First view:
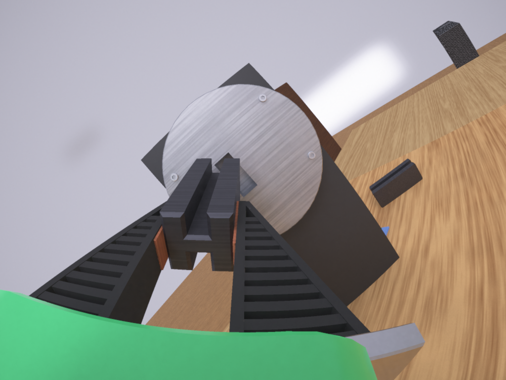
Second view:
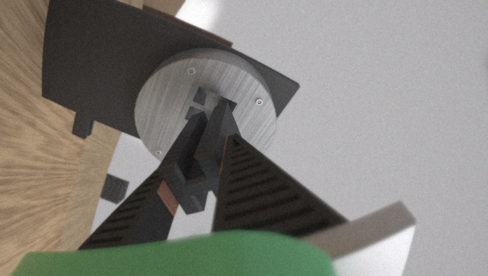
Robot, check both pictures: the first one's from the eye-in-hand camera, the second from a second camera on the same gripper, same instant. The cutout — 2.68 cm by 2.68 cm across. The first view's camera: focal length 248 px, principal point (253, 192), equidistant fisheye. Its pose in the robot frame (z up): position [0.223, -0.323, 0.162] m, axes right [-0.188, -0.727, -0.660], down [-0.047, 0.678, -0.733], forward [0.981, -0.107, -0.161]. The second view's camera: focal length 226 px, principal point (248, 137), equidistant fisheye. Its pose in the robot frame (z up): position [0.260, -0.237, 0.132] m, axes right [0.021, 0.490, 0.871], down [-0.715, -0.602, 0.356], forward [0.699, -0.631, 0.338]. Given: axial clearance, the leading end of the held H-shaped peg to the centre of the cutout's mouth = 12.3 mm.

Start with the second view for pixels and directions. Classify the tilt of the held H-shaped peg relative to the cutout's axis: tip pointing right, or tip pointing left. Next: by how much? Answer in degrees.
5 deg right
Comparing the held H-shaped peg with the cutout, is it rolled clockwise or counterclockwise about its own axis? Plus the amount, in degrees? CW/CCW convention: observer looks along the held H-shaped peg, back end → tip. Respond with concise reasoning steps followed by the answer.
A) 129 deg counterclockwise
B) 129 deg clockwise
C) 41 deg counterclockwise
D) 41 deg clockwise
Across its tip, its midline runs from (201, 131) to (233, 119)
Matched to the cutout, that would run from (209, 139) to (224, 110)
So it's rolled about 41° clockwise
Answer: D
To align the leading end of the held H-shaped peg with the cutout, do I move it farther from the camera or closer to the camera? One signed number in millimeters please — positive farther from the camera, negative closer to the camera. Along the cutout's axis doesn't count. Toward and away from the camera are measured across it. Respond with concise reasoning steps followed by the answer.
Tip at (217, 125), cutout at (210, 111)
Gap along the axis ≈ 12.3 mm
Pushed straight in, it lands at (218, 114)
Its miss has a component of 2.4 px farther from the camera
Scale that way ≈ 1.29 px/mm
Offset = 2.4 / 1.29 = 1.9 mm
Answer: -1.9
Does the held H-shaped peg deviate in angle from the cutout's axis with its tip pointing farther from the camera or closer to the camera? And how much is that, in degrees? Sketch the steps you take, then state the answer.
If it were straight, the held H-shaped peg would be seen about 35° from end-on
It's seen about 21° from end-on
Its back end leans 35 - 21 = 14° closer to the camera, so its tip points farther from the camera
Answer: 14 deg farther
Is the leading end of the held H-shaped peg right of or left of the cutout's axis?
right
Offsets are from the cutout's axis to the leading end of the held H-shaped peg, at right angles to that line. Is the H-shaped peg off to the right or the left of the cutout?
It's off to the right.
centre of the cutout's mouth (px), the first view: (226, 183)
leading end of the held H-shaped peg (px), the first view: (219, 178)
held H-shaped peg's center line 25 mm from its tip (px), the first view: (213, 196)
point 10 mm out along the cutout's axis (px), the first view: (226, 185)
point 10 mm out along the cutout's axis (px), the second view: (208, 119)
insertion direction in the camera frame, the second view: [-0.05, -0.62, 0.79]
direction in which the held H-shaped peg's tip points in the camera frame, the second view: [-0.02, -0.39, 0.92]
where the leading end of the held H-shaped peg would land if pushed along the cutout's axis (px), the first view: (220, 176)
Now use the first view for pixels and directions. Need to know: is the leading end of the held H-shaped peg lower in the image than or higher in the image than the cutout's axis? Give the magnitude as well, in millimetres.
4.4 mm higher
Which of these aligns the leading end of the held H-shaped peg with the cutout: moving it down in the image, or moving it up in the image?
down
